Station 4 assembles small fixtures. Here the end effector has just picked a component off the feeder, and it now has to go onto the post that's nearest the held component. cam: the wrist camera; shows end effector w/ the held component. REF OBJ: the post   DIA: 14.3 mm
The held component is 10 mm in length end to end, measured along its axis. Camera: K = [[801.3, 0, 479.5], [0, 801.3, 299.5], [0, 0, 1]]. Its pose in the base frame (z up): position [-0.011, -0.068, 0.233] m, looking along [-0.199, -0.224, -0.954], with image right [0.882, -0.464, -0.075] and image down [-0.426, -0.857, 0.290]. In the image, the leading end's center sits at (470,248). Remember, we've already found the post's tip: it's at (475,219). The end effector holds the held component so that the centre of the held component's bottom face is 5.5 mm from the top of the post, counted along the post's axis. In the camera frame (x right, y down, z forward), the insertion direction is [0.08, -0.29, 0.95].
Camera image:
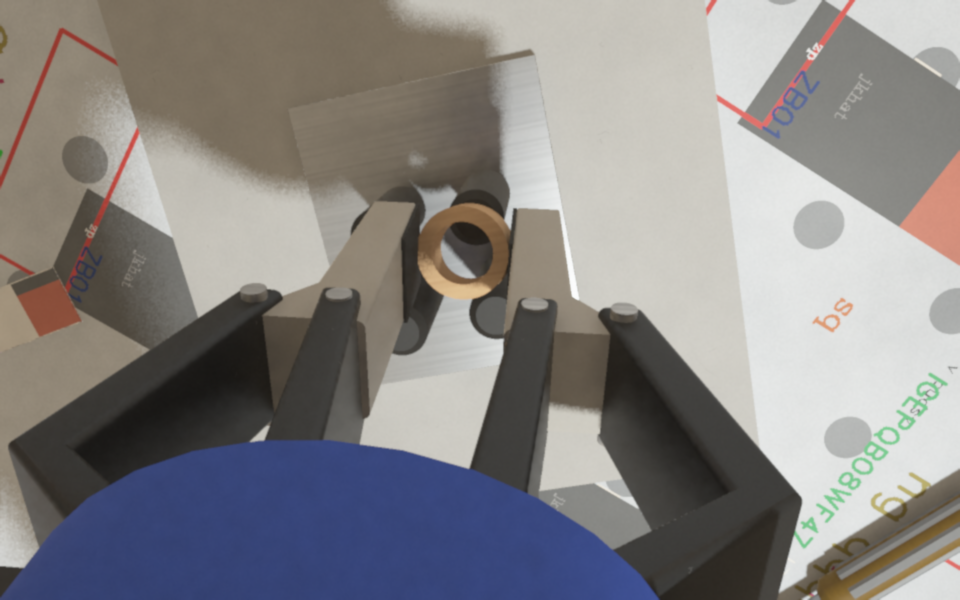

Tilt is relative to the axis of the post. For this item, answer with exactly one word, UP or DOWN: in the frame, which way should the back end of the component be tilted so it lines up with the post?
DOWN
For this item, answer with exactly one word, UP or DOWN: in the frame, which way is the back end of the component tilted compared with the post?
UP
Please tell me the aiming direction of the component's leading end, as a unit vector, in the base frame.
[0.05, -0.15, -0.99]
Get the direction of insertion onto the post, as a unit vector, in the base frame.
[0.00, 0.00, -1.00]
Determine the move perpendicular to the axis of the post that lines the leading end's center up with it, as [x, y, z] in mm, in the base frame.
[3.6, 5.1, 0.0]
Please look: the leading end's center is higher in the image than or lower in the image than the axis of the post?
lower
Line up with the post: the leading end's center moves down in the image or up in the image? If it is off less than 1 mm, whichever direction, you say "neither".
up
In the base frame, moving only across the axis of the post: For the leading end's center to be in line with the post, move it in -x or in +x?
+x
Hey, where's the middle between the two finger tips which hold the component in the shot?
(465,245)
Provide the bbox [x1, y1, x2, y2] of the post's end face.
[455, 198, 495, 239]
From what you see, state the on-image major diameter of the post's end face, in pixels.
41 px
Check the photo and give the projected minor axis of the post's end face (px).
40 px
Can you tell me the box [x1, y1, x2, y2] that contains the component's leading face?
[427, 203, 514, 292]
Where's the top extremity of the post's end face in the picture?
(475,198)
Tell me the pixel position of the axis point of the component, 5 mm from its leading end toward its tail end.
(466,250)
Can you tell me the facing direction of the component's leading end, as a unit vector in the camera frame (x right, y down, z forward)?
[0.19, -0.18, 0.96]
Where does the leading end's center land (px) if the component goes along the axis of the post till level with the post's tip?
(472,243)
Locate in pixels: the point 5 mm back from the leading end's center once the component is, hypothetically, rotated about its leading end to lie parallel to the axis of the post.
(468,253)
